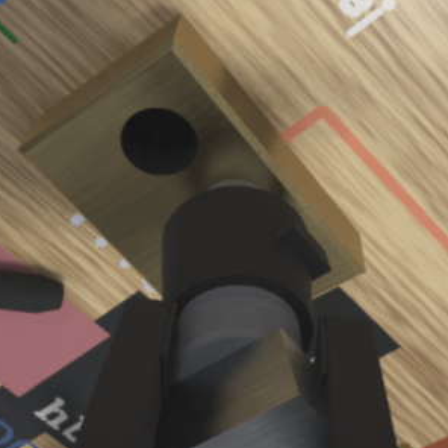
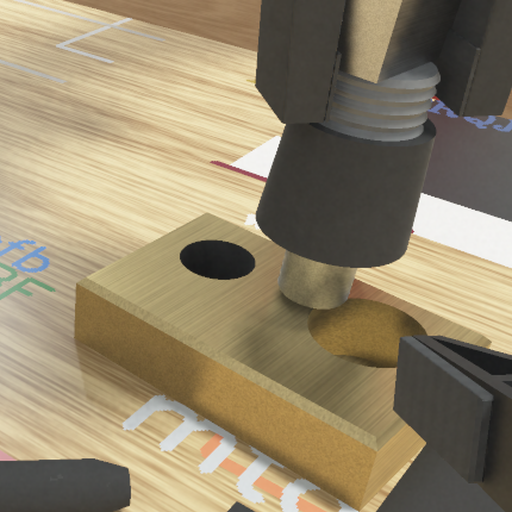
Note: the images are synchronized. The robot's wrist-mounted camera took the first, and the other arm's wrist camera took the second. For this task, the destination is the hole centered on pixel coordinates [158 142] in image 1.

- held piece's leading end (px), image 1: (233, 205)
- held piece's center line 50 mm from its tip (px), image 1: (238, 349)
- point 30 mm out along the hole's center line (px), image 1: (139, 211)
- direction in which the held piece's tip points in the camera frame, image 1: [0.03, -0.48, 0.87]
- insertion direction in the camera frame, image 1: [0.10, -0.48, 0.87]
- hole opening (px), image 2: (217, 259)
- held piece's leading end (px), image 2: (312, 290)
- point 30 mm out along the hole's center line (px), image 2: (232, 153)
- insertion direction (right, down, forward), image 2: [-0.02, 0.81, 0.58]
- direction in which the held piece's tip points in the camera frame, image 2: [-0.08, 0.81, 0.58]
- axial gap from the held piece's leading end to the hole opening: 1 mm
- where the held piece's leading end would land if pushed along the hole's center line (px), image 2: (311, 292)
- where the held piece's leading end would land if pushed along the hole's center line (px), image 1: (234, 203)

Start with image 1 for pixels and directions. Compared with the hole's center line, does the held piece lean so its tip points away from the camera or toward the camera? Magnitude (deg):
away, 1°

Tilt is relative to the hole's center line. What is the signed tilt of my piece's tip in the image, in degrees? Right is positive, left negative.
-4°

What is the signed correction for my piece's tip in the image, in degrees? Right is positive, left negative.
4°

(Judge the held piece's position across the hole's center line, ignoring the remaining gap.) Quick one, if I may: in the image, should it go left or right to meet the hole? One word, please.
left

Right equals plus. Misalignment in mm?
22 mm

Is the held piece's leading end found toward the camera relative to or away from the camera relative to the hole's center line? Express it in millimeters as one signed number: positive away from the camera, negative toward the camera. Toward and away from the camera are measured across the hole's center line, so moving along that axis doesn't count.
+14

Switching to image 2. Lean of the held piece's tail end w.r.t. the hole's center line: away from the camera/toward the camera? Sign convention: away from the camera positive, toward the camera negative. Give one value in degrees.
+1
